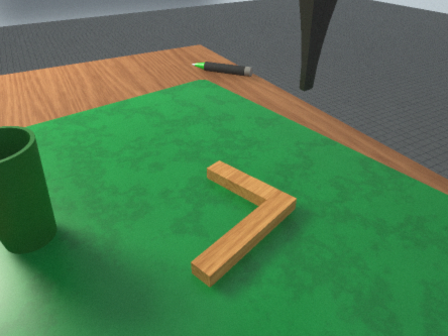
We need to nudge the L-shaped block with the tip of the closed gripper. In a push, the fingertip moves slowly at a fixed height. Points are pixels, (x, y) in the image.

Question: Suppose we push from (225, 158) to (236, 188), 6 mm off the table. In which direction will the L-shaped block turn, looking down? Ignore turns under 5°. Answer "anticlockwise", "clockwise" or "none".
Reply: anticlockwise
